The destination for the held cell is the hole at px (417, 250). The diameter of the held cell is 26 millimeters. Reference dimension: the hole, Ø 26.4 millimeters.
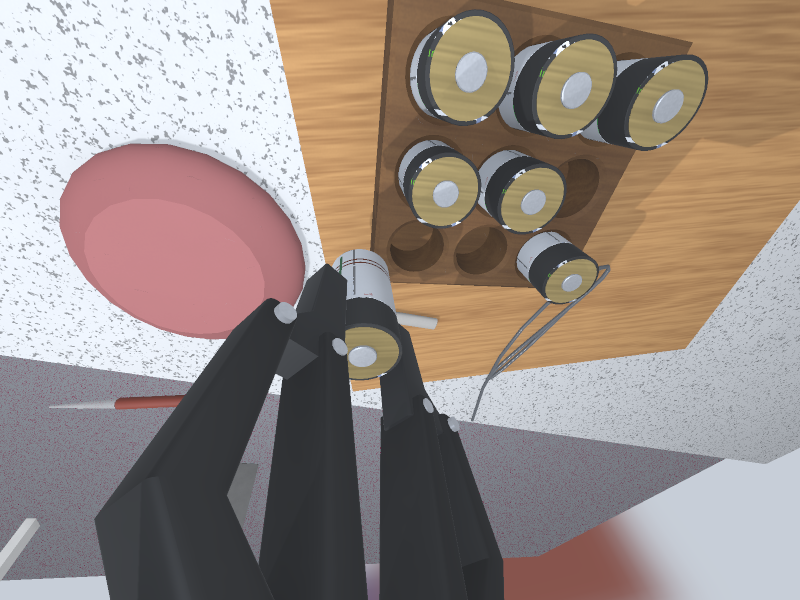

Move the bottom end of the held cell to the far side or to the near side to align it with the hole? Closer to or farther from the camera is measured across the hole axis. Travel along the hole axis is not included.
Near side
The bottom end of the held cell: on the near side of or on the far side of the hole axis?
Far side
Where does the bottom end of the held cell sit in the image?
[360, 274]
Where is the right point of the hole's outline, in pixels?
[444, 244]
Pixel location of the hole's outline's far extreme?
[421, 273]
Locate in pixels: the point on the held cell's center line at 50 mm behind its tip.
[362, 354]
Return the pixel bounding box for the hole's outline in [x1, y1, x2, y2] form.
[390, 223, 444, 273]
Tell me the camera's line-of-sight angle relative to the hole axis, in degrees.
28°
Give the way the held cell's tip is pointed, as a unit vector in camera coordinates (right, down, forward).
[-0.13, -0.59, 0.80]
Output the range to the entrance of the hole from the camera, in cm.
14.3 cm
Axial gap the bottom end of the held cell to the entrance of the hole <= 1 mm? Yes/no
No
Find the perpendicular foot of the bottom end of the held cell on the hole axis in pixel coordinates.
[421, 258]
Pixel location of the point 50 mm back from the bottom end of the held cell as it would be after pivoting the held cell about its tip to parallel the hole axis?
[362, 354]
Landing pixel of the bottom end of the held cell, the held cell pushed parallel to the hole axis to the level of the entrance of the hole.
[359, 264]
